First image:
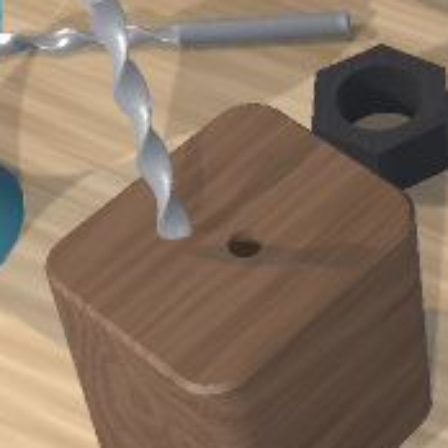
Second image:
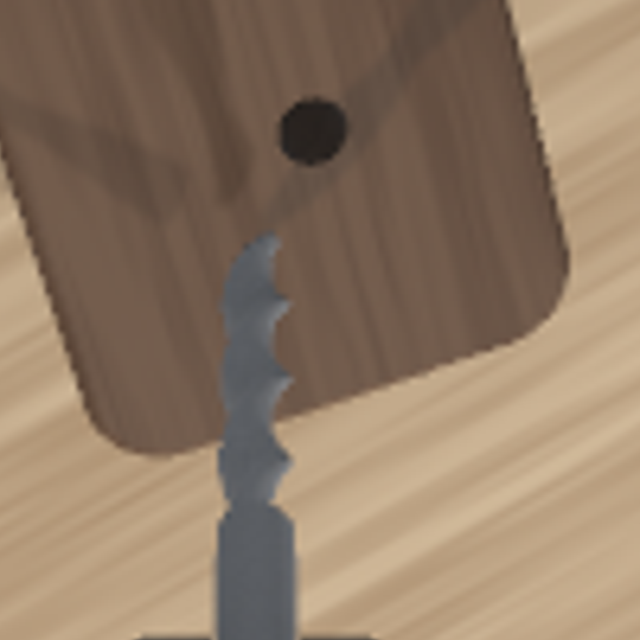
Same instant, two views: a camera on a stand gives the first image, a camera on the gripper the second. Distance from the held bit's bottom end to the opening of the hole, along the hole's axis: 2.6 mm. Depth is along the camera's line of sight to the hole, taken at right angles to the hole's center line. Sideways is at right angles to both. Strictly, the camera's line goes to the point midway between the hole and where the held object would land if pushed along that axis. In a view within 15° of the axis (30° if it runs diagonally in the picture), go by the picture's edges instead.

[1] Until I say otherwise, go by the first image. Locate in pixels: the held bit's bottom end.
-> [175, 233]
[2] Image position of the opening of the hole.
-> [245, 243]
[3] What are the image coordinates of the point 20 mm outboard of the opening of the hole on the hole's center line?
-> [223, 124]
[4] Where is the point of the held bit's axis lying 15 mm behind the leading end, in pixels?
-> [142, 130]
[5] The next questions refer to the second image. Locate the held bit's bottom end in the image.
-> [255, 257]
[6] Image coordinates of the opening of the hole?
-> [313, 131]
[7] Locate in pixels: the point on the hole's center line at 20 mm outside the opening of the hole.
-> [393, 266]
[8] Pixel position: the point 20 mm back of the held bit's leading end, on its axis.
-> [255, 411]
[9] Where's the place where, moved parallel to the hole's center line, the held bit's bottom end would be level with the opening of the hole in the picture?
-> [247, 240]
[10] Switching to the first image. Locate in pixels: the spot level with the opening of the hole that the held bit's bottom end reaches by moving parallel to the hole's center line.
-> [178, 248]
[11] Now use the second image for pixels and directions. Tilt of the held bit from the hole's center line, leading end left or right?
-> right
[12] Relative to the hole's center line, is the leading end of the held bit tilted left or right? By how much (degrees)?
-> 10° right
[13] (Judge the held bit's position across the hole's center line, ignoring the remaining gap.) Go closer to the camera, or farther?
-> Closer.
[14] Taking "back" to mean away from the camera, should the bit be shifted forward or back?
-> forward
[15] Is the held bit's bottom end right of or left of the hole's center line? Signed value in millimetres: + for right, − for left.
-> -6.4
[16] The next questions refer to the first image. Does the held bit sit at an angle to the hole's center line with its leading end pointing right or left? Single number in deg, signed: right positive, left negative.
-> +4
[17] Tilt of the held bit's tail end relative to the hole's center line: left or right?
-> left
